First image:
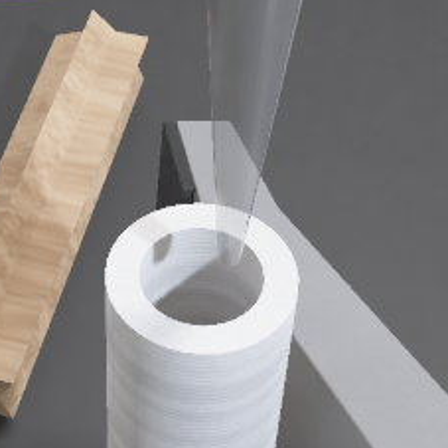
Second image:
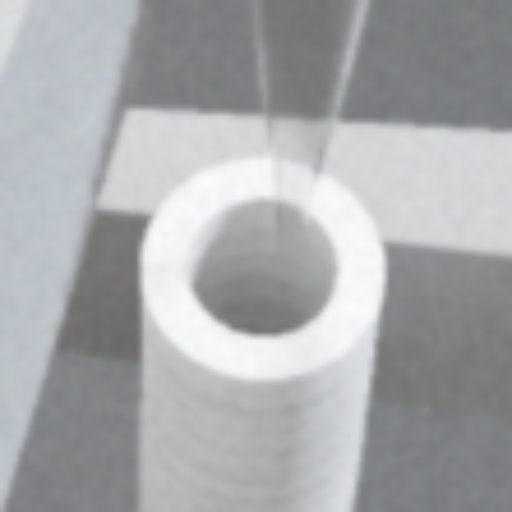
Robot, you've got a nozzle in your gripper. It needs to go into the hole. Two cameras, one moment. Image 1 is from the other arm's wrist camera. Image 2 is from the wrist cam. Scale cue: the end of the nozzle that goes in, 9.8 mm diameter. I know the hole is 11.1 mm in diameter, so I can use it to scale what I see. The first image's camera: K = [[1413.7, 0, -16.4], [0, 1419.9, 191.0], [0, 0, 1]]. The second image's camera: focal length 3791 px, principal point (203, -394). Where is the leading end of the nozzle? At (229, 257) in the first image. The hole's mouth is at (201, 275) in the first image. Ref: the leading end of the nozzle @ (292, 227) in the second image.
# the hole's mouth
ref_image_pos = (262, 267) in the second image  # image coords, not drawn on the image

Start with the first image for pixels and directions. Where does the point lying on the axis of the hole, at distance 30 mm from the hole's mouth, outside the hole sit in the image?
(218, 20)
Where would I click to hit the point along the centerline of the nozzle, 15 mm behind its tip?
(240, 135)
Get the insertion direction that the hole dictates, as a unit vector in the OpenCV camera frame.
[0.07, 0.67, 0.74]
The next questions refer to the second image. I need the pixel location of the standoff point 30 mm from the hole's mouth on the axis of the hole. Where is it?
(276, 68)
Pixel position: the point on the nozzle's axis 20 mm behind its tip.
(302, 93)
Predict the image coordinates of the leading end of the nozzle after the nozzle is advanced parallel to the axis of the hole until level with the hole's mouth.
(290, 250)
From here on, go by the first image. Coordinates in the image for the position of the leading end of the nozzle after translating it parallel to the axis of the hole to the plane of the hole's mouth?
(226, 283)
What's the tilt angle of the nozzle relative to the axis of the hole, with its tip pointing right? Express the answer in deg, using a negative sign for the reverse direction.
0
